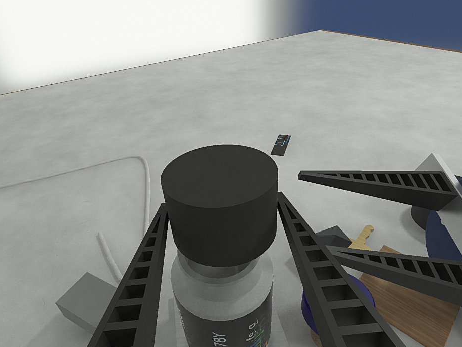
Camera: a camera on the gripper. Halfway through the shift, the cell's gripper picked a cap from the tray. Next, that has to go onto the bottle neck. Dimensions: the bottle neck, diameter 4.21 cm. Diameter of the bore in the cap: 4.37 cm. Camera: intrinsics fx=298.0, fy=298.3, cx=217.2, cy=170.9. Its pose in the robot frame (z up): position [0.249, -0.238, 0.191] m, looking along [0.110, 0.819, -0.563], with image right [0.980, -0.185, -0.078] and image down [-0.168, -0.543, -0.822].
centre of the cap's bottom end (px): [224, 226]
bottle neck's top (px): [219, 247]
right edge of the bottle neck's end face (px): [260, 243]
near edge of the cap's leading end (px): [229, 267]
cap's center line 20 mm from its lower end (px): [220, 191]
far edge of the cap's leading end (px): [220, 195]
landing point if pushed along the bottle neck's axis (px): [226, 244]
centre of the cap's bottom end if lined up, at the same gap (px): [217, 229]
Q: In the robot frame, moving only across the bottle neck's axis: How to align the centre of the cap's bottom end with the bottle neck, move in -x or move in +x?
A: -x
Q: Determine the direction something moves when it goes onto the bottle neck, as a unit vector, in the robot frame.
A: [0.00, 0.00, -1.00]
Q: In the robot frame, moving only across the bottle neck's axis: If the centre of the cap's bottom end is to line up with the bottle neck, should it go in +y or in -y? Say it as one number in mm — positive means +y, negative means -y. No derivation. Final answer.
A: -1.0
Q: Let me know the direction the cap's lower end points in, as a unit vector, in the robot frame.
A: [0.00, -0.05, -1.00]
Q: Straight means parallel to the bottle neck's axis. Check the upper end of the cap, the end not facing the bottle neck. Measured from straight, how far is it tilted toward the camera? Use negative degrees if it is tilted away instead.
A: -3°
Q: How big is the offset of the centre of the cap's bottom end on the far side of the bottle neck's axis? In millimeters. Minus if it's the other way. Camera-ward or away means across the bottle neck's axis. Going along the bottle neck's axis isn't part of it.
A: 1.4
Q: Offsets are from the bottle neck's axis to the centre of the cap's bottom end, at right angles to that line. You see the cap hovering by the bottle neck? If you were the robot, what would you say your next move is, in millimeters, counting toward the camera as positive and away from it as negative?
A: +1.4 mm
